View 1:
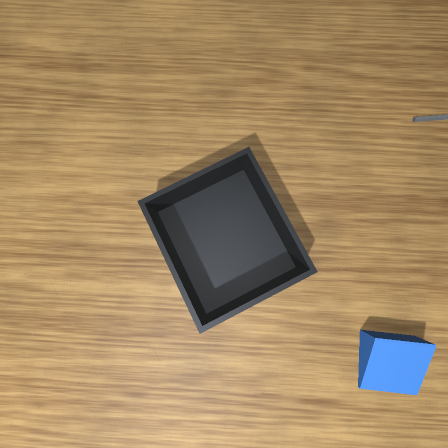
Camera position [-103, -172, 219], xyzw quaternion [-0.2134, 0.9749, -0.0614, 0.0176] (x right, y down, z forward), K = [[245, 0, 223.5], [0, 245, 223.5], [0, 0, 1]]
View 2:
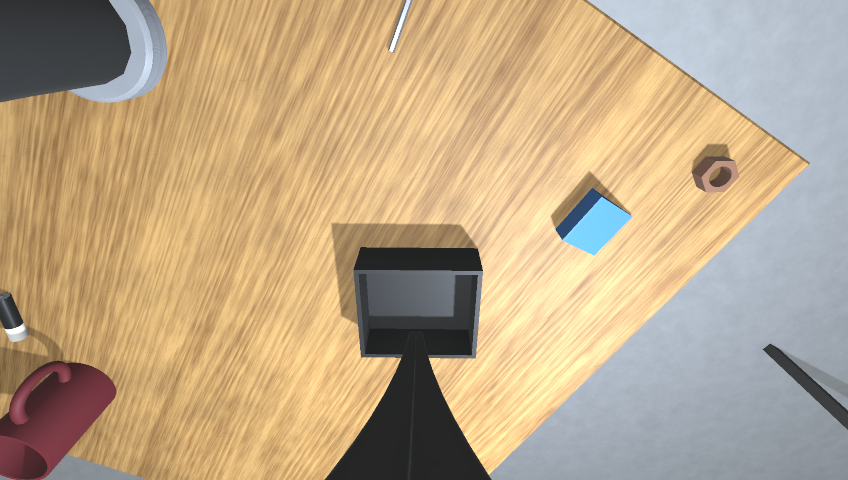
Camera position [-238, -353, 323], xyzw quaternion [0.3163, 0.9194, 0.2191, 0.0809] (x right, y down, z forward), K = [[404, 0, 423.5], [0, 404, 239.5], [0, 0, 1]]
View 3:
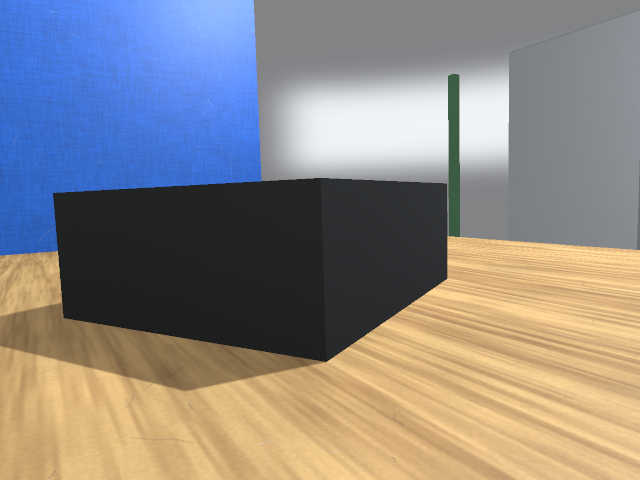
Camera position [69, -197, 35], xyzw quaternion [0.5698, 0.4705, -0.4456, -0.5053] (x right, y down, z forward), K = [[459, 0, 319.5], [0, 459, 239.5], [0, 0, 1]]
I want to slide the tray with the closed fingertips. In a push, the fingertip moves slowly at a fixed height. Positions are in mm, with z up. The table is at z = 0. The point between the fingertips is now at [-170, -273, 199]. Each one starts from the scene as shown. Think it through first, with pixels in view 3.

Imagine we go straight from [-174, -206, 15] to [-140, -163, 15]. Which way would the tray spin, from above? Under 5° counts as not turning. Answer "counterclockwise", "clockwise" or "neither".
Center of mass: [280, 256]
Path: [228, 240] to [320, 242]
Looking along the push, its line passes 48 mm left of the center of mass.
Pushing on the left turns it clockwise.
Answer: clockwise

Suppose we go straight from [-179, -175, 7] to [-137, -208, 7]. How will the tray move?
Center of mass: [280, 256]
Path: [288, 251] to [223, 265]
Looking along the push, its line passes 43 mm right of the center of mass.
Pushing on the right turns it counterclockwise.
Answer: It slides, and turns counterclockwise by about 25° (seen from above).

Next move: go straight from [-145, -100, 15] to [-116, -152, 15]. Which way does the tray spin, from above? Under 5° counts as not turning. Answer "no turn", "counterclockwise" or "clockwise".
Center of mass: [280, 256]
Path: [444, 234] to [357, 245]
The line of the push goes through the center of mass.
That leaves almost no lever to turn it.
Answer: no turn

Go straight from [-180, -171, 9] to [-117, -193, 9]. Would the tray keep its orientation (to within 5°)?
Center of mass: [280, 256]
Path: [295, 246] to [257, 264]
Looking along the push, its line passes 14 mm right of the center of mass.
Pushing on the right turns it counterclockwise.
Answer: No

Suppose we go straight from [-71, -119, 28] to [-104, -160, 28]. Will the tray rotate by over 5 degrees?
Center of mass: [280, 256]
Path: [487, 213] to [342, 215]
Looking along the push, its line passes 21 mm right of the center of mass.
Pushing on the right turns it counterclockwise.
Answer: Yes

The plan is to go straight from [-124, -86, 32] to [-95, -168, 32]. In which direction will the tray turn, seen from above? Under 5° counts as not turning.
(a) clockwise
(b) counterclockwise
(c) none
Center of mass: [280, 256]
Path: [495, 198] to [327, 205]
Looking along the push, its line passes 8 mm left of the center of mass.
Pushing on the left turns it clockwise.
Answer: a

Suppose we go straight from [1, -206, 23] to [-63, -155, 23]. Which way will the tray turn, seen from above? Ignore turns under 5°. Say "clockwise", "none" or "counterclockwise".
Center of mass: [280, 256]
Path: [189, 286] to [387, 236]
Looking along the push, its line passes 45 mm right of the center of mass.
Pushing on the right turns it counterclockwise.
Answer: counterclockwise
